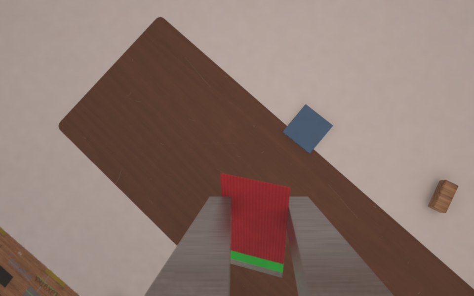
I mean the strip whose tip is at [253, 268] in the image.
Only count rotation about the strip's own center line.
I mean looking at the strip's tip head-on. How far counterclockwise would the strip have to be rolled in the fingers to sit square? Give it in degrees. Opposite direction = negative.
-19

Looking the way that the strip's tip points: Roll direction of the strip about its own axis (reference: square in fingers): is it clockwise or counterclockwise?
Clockwise

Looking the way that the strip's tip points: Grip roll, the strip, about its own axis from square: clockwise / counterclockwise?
Clockwise

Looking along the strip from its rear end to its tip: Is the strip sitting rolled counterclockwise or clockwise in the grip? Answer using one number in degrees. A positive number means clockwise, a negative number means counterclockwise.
19
